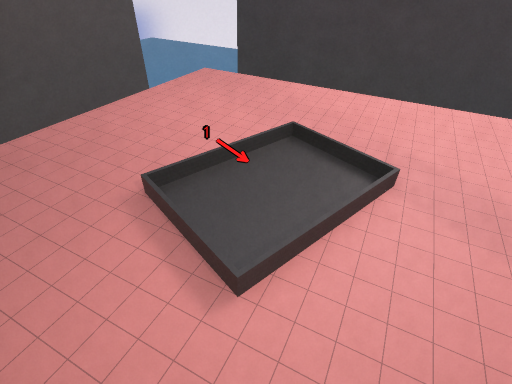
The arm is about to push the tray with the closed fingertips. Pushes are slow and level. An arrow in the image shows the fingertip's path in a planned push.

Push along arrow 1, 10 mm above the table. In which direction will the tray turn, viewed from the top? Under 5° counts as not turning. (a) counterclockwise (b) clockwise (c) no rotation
c
